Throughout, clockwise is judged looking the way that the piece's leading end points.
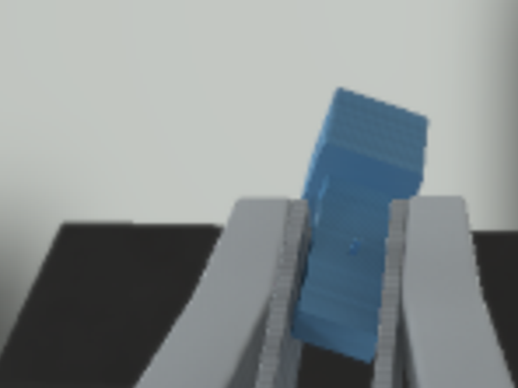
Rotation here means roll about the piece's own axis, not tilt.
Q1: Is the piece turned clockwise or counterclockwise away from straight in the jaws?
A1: Clockwise
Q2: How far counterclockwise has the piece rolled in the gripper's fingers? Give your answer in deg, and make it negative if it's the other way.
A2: -21
